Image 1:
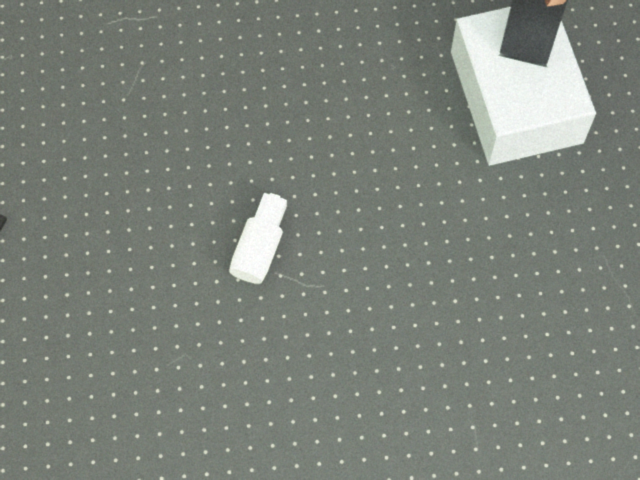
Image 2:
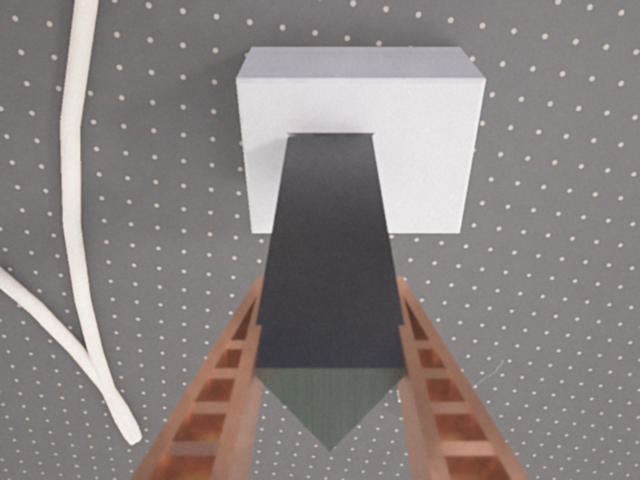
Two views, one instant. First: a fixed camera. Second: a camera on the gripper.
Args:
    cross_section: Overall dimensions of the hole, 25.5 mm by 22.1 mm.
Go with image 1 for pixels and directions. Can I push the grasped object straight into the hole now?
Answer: Yes. It's lined up and straight, so slide it straight in.
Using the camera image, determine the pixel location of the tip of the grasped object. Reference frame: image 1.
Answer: (526, 46)
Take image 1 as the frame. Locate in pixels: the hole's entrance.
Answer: (525, 49)
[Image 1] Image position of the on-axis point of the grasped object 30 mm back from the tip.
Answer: (535, 14)
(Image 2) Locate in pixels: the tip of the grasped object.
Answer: (330, 159)
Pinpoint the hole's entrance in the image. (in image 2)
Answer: (330, 156)
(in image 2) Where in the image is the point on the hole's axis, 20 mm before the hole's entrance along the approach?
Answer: (330, 189)
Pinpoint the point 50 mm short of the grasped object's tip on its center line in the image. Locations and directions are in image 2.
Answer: (330, 262)
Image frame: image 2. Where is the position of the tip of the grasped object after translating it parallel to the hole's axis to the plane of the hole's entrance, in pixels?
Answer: (330, 156)
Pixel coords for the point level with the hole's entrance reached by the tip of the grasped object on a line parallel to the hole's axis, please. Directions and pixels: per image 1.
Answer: (525, 48)
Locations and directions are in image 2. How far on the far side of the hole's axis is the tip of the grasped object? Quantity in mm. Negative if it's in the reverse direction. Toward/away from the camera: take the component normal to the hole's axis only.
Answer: 0
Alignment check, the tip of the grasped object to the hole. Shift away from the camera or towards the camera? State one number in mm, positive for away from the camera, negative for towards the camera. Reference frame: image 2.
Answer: 0
